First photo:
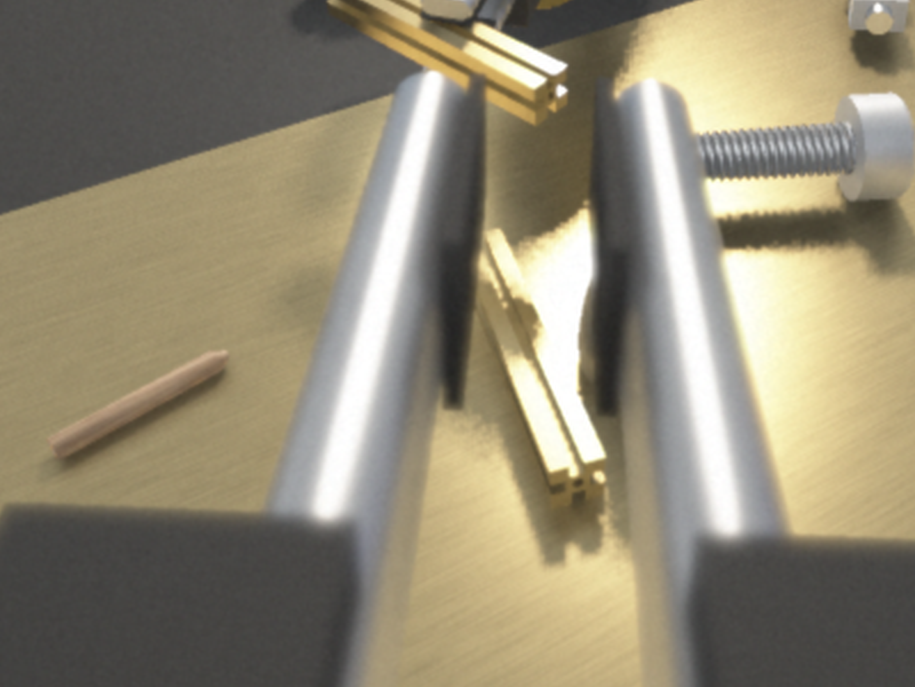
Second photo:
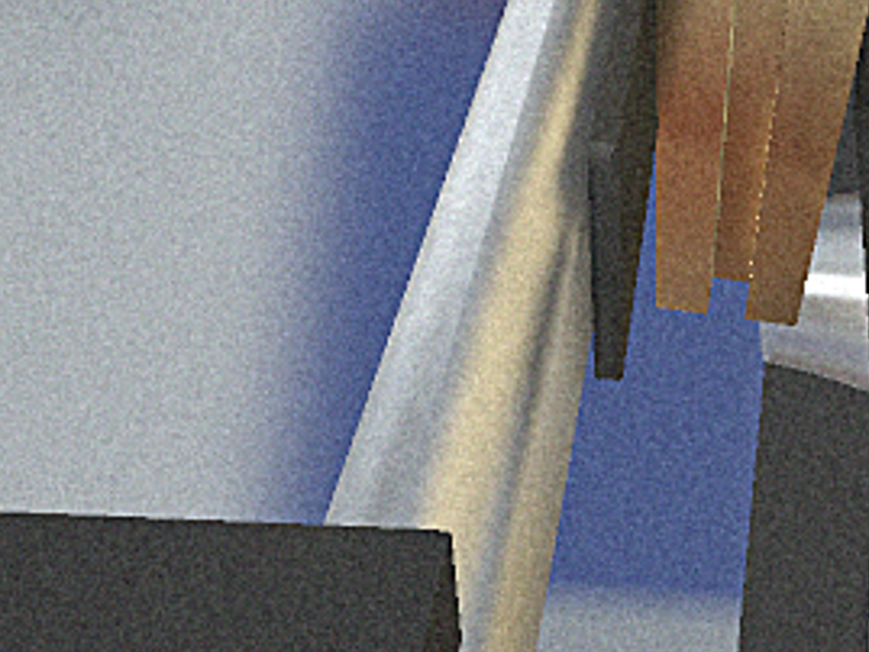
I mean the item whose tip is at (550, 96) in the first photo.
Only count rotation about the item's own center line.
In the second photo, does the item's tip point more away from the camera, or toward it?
Away

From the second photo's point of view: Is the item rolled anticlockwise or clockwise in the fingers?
Clockwise
